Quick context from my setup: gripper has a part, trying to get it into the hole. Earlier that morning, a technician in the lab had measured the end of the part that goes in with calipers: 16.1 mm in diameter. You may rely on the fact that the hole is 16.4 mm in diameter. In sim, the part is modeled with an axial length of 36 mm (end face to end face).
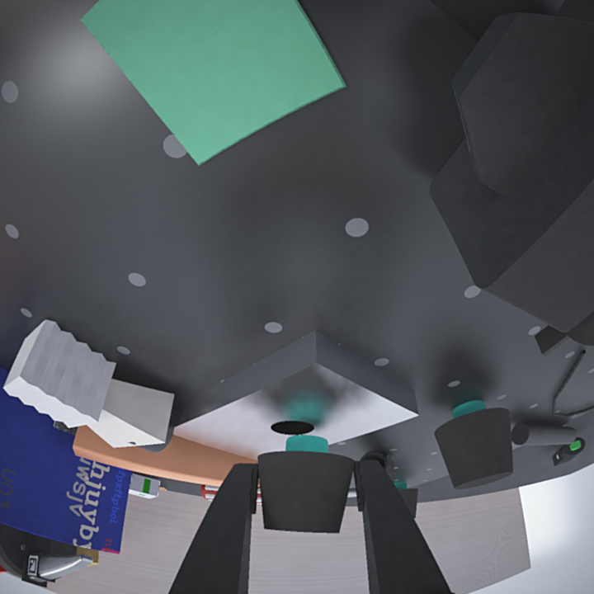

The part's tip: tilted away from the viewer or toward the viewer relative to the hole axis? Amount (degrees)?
3 degrees toward

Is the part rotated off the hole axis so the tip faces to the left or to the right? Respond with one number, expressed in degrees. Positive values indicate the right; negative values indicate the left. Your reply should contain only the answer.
3

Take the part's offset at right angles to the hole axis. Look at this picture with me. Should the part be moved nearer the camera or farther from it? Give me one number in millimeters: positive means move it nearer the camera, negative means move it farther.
+5.1 mm

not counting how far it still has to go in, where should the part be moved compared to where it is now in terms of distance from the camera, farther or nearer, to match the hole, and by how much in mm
nearer, 5.1 mm

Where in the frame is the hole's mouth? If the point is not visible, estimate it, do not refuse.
(292, 428)

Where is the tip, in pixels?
(307, 440)

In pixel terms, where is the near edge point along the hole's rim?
(292, 420)

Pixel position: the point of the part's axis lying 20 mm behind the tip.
(304, 491)

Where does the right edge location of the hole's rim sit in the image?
(314, 428)

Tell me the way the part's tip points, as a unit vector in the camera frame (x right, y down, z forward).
[0.07, -0.77, 0.63]

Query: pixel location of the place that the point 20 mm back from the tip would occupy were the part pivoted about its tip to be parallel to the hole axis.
(307, 490)

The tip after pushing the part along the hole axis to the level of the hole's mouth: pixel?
(307, 432)

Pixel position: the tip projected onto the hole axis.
(292, 436)
